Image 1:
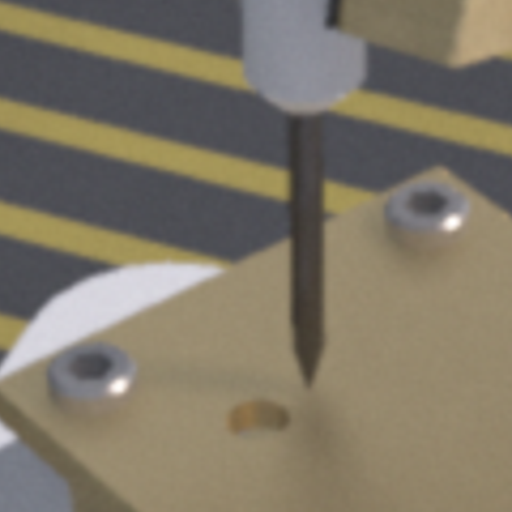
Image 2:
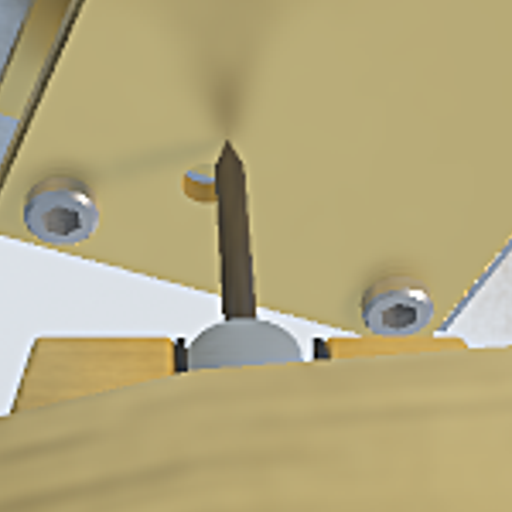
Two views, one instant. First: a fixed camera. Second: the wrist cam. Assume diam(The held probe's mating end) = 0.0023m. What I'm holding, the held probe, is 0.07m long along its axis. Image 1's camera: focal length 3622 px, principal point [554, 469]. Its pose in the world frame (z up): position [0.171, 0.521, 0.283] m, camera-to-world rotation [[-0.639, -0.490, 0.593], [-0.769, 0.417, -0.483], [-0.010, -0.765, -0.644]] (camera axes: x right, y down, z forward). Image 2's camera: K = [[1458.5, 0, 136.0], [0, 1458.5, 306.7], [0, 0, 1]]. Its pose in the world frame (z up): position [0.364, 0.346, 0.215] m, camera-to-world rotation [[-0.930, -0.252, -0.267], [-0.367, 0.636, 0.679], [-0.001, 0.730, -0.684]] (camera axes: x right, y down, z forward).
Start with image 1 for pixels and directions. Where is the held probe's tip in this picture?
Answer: [309, 387]
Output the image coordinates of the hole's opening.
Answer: [257, 419]
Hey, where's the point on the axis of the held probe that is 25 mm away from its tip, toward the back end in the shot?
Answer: [304, 65]
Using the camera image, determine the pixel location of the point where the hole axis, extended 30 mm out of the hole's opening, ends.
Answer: [227, 45]
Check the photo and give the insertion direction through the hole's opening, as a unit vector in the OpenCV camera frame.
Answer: [0.01, 0.77, 0.64]
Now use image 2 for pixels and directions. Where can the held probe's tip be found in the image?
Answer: [227, 142]
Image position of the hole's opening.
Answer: [208, 183]
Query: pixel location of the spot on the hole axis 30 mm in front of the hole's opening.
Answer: [223, 489]
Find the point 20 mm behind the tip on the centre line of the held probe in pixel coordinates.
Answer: [239, 315]
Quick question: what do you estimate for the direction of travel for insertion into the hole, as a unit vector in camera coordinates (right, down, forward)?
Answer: [0.00, -0.73, 0.68]
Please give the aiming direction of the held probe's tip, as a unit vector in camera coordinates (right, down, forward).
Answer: [0.01, -0.67, 0.74]
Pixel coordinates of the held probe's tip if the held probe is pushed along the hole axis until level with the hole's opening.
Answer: [227, 141]
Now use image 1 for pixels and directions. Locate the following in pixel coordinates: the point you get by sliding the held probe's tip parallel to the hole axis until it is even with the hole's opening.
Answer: [309, 389]
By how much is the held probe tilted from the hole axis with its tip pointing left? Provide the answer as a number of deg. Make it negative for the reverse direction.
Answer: 2.6
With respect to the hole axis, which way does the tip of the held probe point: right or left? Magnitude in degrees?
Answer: left, 2.6°
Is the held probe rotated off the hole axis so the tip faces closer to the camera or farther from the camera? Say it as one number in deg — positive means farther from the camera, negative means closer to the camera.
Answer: -4.2
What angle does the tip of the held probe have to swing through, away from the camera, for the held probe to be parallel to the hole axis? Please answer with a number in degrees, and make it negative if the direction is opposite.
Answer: 4.2
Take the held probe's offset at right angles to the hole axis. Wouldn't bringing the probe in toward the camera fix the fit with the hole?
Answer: Yes
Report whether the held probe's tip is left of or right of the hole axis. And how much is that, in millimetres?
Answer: right, 4 mm
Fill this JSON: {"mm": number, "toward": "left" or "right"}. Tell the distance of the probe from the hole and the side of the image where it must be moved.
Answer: {"mm": 4, "toward": "left"}
